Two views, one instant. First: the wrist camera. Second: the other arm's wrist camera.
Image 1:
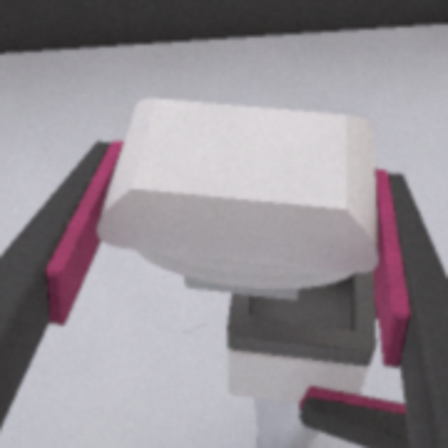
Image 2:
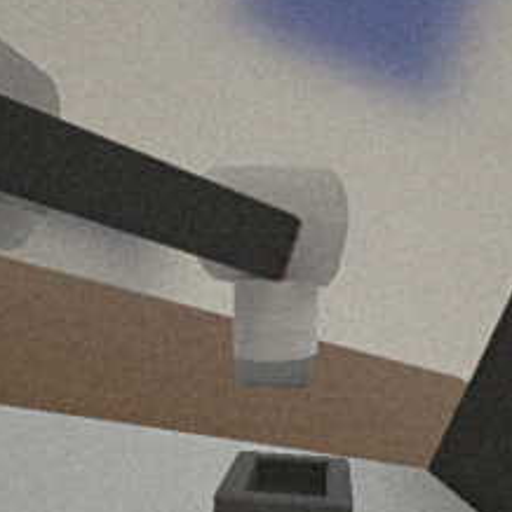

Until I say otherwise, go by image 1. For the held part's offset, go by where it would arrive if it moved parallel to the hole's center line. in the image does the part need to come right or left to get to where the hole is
right
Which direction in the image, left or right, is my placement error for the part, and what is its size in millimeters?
Left, 13.4 mm
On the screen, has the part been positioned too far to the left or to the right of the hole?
It has been positioned too far to the left.
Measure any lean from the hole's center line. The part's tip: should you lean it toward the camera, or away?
toward
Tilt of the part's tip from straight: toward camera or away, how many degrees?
Away, 2°
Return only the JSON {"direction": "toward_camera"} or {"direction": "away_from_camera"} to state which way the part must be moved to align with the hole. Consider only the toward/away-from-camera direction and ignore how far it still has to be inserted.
{"direction": "away_from_camera"}
